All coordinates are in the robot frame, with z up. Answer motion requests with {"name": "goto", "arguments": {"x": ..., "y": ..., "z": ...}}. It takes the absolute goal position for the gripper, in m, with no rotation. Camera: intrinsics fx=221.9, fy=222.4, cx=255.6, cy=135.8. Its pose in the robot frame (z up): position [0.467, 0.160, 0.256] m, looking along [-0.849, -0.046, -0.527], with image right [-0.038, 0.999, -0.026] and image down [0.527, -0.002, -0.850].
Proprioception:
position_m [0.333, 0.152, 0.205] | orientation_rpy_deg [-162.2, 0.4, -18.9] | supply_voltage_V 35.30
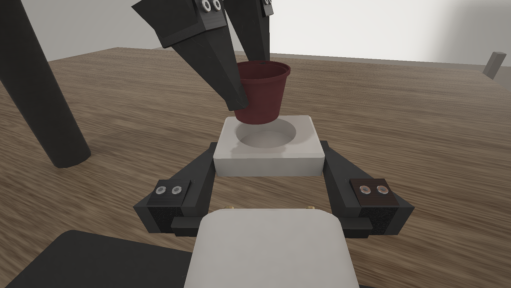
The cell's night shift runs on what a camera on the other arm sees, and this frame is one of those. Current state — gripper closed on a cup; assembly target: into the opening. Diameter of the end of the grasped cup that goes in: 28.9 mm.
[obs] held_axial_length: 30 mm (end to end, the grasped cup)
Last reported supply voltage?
35.30 V
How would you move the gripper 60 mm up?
{"name": "goto", "arguments": {"x": 0.333, "y": 0.152, "z": 0.265}}
